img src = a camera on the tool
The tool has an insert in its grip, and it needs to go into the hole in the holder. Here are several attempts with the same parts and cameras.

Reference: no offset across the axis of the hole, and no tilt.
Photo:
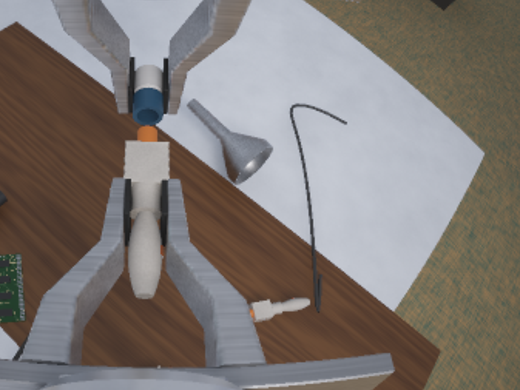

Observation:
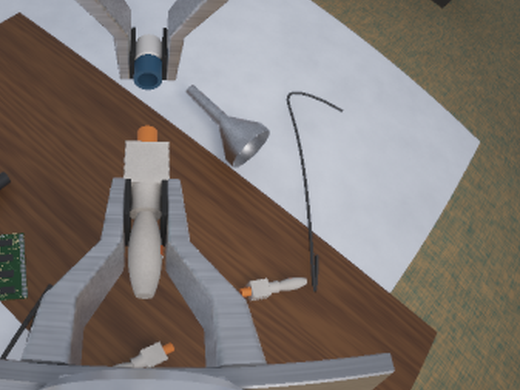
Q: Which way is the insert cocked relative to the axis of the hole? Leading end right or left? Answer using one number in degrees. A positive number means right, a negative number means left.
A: 0
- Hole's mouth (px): [147, 80]

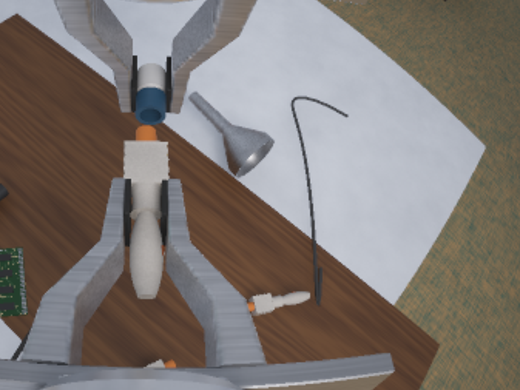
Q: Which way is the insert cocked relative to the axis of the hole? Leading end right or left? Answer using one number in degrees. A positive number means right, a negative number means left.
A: -1
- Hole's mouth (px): [150, 115]

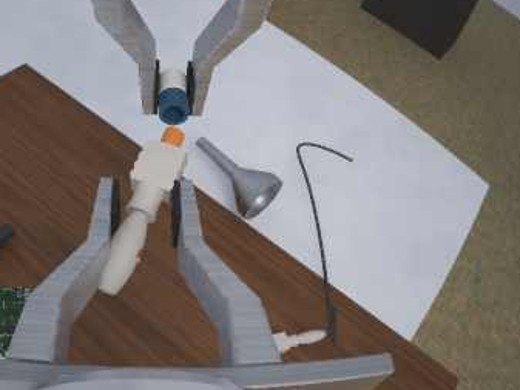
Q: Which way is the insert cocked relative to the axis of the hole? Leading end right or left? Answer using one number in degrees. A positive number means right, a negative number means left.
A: 22
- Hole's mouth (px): [173, 114]

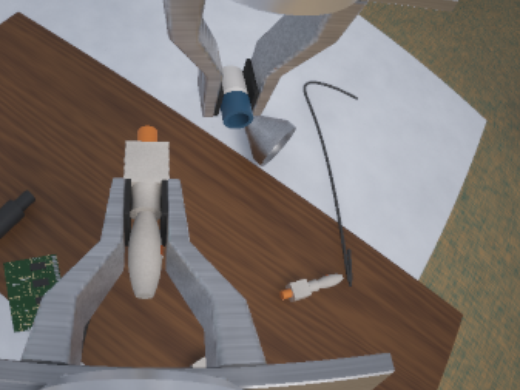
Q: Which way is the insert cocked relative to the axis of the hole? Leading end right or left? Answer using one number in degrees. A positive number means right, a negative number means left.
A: 4
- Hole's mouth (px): [238, 120]

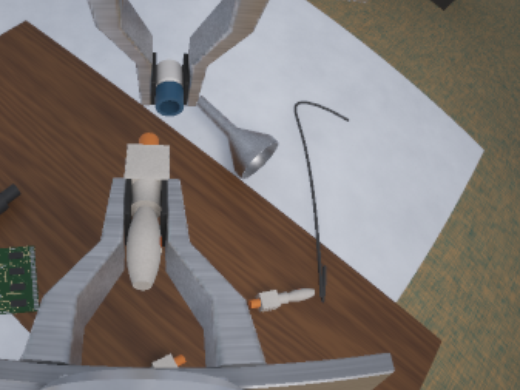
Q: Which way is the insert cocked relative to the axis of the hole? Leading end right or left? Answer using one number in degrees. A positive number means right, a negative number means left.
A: 1
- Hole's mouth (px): [169, 107]
